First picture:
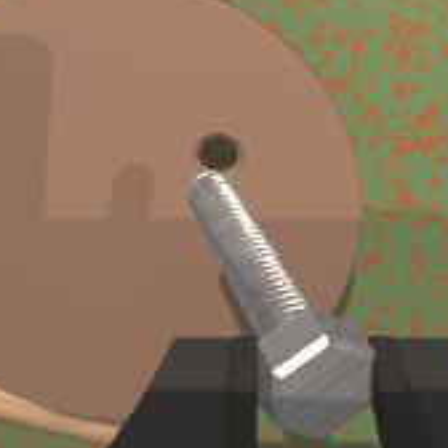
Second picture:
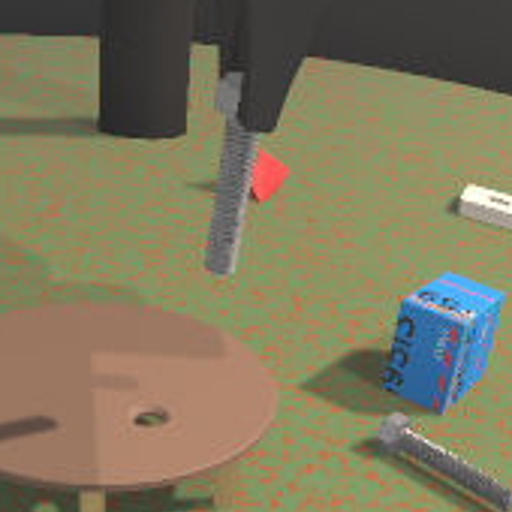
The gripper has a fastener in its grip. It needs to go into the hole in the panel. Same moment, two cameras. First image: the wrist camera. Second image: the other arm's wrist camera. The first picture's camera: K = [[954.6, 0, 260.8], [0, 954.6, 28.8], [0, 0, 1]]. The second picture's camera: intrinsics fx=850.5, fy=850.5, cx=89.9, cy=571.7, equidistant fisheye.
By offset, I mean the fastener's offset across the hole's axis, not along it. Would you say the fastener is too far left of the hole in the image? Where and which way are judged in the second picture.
No
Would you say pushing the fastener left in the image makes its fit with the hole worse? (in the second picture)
No
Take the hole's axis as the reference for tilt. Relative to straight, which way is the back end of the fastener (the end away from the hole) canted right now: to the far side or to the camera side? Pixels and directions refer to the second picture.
Camera side
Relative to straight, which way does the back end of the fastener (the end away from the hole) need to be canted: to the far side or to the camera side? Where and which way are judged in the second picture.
Far side
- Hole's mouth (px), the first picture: (218, 158)
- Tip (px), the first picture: (210, 191)
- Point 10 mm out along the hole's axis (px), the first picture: (215, 187)
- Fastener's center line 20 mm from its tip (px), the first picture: (258, 275)
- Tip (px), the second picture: (219, 266)
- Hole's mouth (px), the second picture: (148, 415)
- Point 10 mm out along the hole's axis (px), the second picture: (150, 373)
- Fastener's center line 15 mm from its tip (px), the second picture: (230, 202)
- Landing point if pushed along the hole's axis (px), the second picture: (205, 417)
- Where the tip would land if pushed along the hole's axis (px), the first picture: (221, 89)
